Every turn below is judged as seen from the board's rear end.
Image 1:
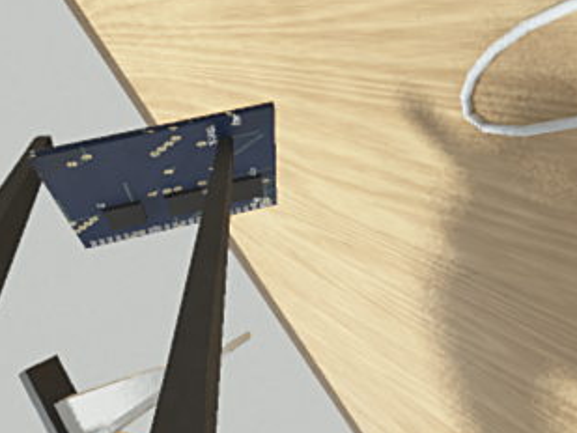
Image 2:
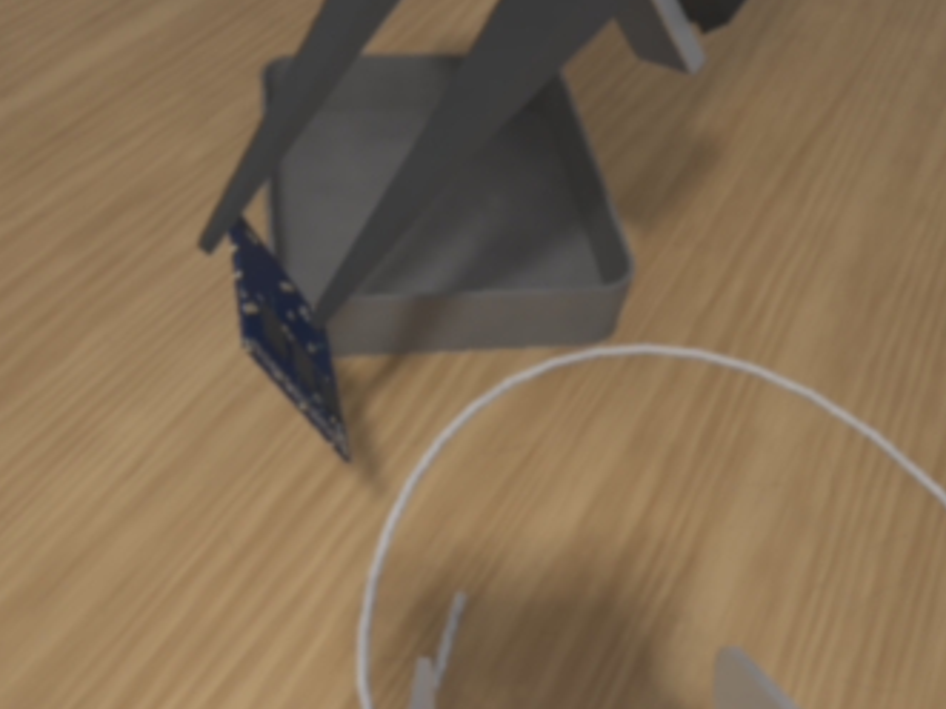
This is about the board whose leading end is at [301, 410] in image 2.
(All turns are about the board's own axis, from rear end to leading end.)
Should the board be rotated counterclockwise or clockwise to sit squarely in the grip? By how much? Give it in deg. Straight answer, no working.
Clockwise, 15°
